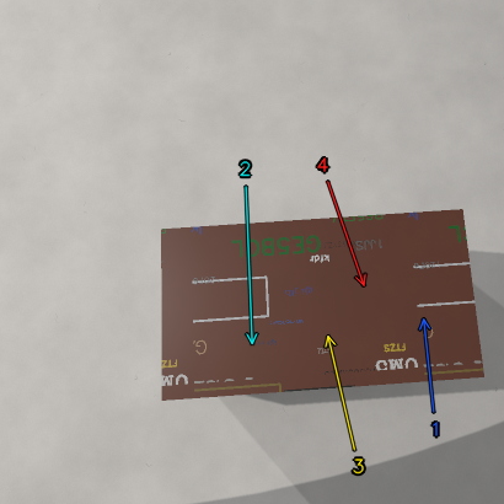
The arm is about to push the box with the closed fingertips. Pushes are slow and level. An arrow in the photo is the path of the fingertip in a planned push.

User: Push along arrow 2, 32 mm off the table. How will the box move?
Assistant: It slides, and turns counterclockwise by about 40° (seen from above).
